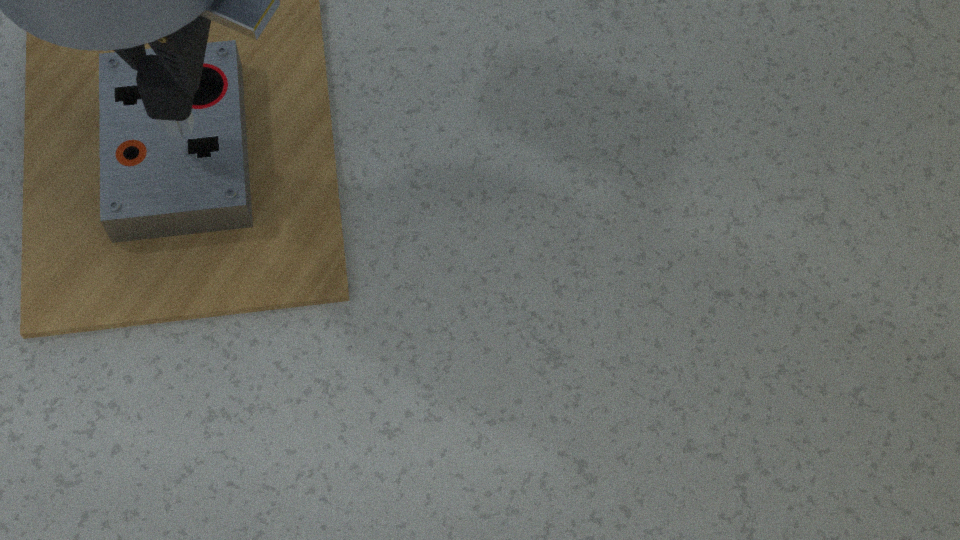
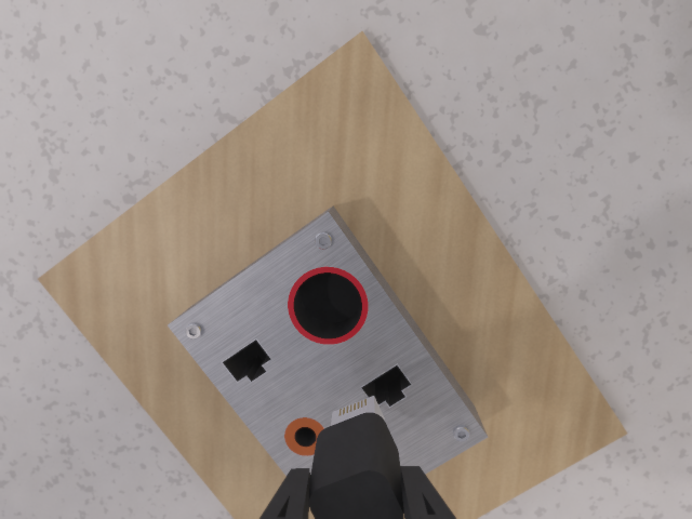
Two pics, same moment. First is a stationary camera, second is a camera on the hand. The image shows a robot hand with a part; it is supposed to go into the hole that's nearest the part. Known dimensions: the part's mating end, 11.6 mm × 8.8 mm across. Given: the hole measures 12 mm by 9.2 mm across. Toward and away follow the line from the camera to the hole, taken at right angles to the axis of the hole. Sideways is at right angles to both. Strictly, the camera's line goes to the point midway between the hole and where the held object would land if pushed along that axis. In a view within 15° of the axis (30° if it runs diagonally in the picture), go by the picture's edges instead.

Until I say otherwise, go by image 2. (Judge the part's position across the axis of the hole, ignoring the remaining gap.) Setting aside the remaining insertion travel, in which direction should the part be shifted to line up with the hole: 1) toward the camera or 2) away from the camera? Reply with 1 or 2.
1

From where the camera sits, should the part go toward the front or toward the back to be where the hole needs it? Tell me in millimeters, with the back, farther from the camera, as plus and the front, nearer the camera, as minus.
-2 mm

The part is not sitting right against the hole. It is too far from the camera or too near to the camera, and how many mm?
Too far from the camera, by 2 mm.

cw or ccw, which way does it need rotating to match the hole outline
ccw

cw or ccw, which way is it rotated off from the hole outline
cw

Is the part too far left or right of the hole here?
left

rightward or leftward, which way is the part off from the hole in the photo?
leftward

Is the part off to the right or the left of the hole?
It's off to the left.
